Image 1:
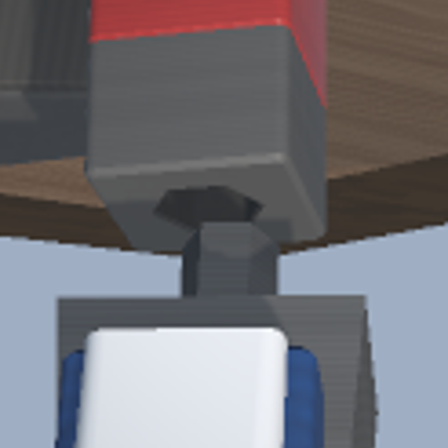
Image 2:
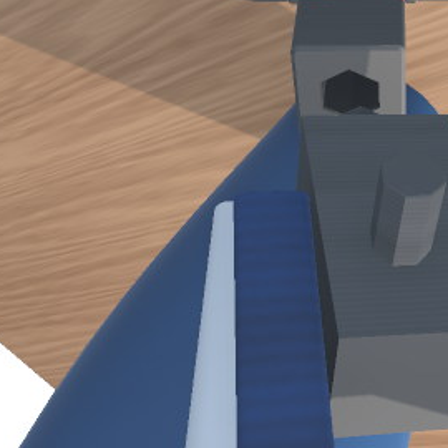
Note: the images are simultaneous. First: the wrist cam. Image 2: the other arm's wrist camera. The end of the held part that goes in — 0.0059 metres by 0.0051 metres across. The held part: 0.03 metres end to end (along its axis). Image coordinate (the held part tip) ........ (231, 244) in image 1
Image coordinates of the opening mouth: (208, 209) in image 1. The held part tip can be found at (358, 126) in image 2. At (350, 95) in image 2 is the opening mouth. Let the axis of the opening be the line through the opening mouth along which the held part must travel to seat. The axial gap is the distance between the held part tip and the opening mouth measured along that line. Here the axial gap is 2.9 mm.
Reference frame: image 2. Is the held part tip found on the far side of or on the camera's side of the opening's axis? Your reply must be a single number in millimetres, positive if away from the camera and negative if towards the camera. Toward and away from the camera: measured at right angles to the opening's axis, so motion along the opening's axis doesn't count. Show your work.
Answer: Image 2: tip at (358, 126), opening at (350, 95)
Image 1: tip at (231, 244), opening at (208, 209)
Let g be the gap along the axis, d the offset away from image 2's camera, and s the offset to the right in image 2
s ≈ 1.0 mm
In image 2 it looks 3.2 mm out along the axis: 0.65 g + 0.76 d - 0.01 s = 3.2
In image 1 it looks 2.0 mm out along the axis: 0.9 g - 0.08 d - 0.43 s = 2.0
Solving: g = 2.9 mm, d = 1.8 mm
So: 1.8
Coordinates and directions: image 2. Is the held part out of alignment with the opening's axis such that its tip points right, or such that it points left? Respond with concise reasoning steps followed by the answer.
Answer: Tip at (358, 126)
30 mm back along its center line: (403, 383)
If it were straight, that would be at (347, 386)
The difference has a component of 55.5 px right
At about 12.73 px/mm, that's 55.5 / 12.73 = 4.4 mm
Its back end leans asin(4.4 / 30) = 8° that way, so its tip points left
So: left
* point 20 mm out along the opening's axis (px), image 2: (341, 243)
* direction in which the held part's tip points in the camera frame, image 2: [-0.14, -0.67, 0.73]
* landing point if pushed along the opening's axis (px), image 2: (359, 107)
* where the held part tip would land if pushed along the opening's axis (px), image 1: (231, 201)
